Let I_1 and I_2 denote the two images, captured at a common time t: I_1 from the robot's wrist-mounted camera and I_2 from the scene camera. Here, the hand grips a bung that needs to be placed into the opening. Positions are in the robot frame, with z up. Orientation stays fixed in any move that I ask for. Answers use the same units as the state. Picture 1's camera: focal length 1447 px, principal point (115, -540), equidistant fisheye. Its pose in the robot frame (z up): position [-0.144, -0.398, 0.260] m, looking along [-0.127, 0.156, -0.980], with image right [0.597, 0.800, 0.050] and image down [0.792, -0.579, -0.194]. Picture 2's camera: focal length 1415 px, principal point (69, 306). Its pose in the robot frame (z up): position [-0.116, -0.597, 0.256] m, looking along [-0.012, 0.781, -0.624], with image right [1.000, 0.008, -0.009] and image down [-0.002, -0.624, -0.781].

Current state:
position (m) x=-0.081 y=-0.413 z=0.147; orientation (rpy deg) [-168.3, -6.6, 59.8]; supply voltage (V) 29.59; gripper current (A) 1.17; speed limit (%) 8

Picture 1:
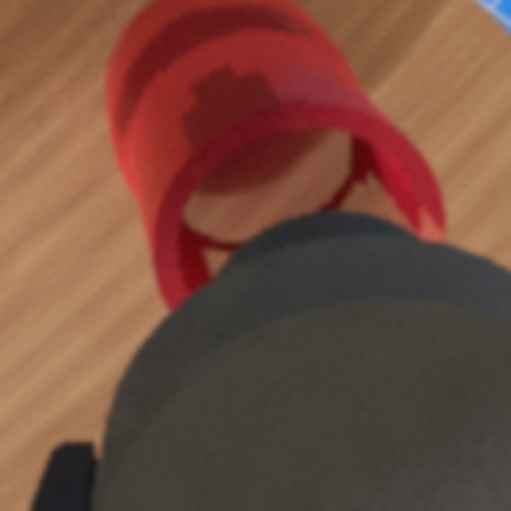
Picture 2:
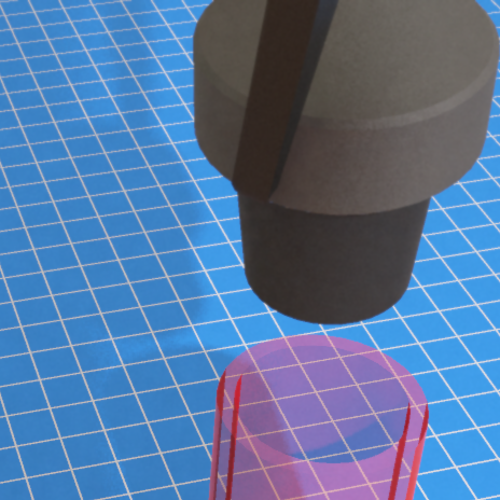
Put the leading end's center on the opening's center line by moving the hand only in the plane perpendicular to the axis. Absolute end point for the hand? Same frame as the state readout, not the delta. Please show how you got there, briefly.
Now at x=-0.081 y=-0.413 z=0.147
Move by x=0.002 y=0.001 z=0.000
x: -0.081 + 0.002 = -0.079
y: -0.413 + 0.001 = -0.412
z: 0.147 + 0.000 = 0.147
So: x=-0.079 y=-0.412 z=0.147
